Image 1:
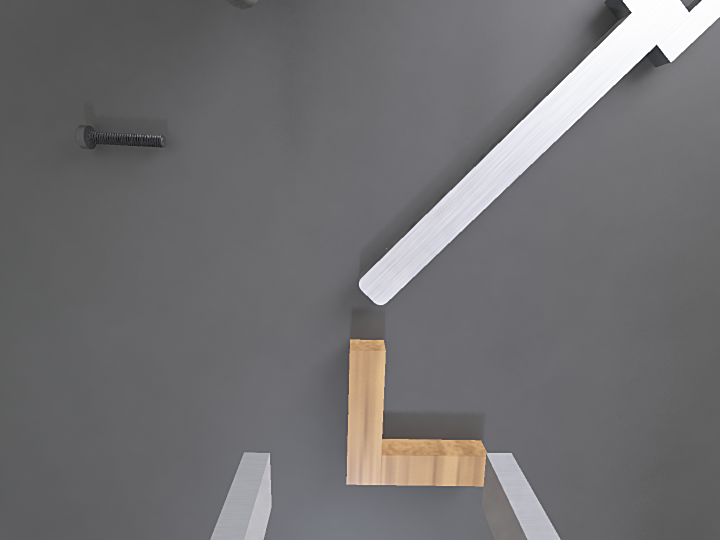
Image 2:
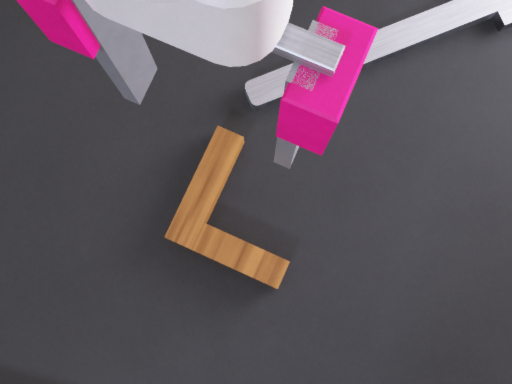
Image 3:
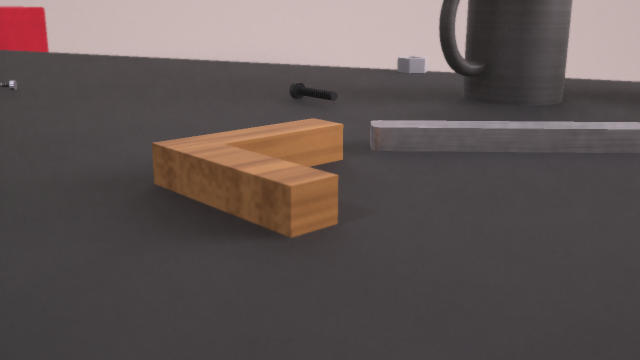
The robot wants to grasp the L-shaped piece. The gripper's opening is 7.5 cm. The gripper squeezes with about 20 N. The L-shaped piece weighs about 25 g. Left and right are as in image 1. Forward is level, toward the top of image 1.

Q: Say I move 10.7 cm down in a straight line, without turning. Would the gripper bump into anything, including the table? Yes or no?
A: Yes
